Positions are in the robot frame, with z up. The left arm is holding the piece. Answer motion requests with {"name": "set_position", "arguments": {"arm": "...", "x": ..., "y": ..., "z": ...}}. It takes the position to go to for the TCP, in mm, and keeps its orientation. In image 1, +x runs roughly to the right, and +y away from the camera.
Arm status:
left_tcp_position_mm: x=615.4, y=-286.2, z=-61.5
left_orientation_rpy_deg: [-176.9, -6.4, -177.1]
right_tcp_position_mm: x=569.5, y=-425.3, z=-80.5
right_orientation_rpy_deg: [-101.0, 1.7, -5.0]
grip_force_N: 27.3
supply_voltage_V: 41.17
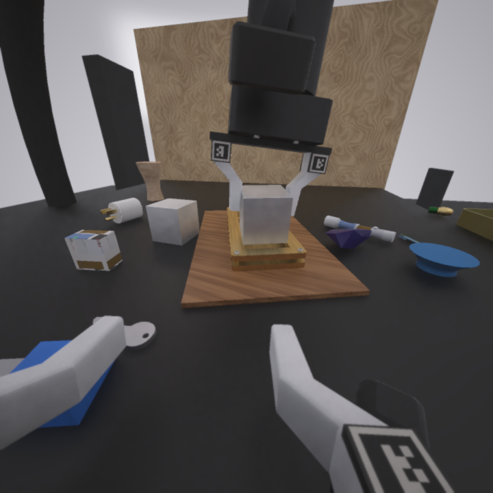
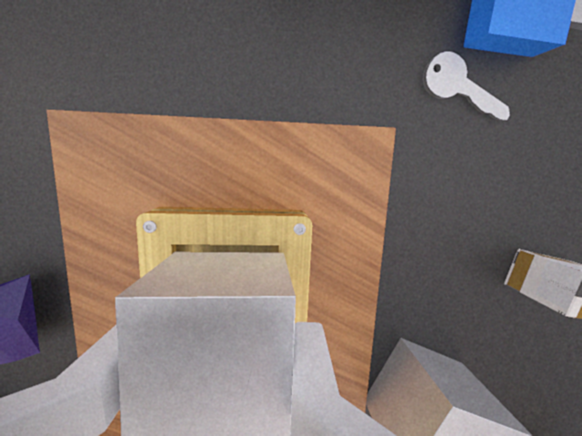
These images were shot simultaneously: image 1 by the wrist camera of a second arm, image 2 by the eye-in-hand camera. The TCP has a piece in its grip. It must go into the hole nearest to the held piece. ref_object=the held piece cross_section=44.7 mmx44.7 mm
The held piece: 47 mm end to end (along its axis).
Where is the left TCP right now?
x=615.4, y=-286.2, z=-61.5
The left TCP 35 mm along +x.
{"name": "set_position", "arguments": {"arm": "left", "x": 650.4, "y": -286.2, "z": -61.5}}
